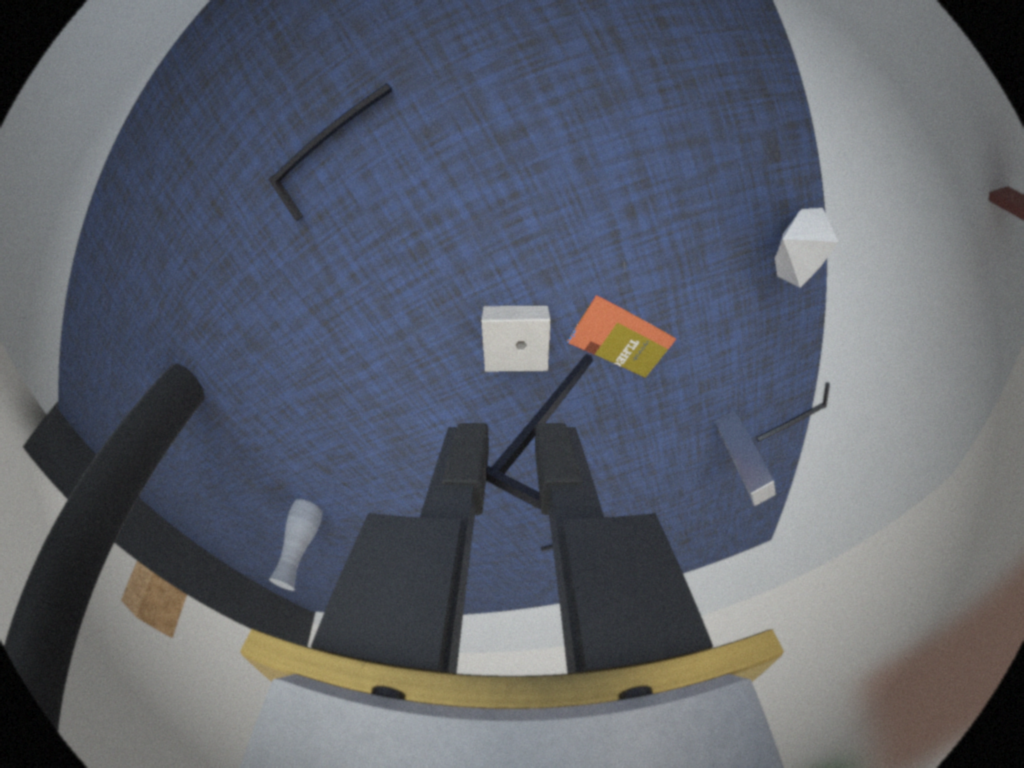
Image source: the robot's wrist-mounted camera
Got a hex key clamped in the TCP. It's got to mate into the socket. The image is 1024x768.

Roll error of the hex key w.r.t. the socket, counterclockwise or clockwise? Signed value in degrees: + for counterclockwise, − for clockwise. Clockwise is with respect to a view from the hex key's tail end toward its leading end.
-0.9

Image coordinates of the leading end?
(588, 358)

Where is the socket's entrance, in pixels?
(521, 345)

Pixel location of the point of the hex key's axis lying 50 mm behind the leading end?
(531, 429)

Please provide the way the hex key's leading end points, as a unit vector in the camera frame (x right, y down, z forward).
[0.54, -0.54, 0.64]

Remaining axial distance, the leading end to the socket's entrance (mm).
21 mm

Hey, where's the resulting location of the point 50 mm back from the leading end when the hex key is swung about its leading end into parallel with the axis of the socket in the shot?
(612, 441)

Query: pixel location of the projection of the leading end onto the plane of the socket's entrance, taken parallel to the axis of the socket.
(581, 334)
